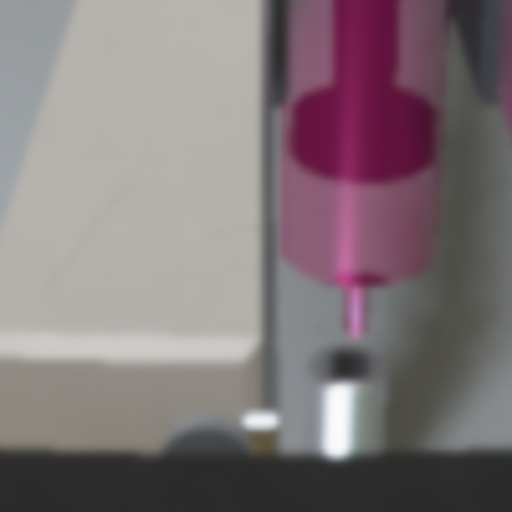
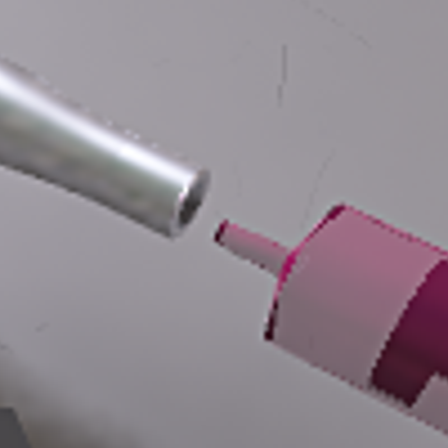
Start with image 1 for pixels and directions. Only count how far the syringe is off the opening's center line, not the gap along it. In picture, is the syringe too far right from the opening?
Yes

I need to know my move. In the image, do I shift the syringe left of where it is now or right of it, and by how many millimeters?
Left of it, 1.1 mm

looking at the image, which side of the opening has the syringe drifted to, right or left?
right
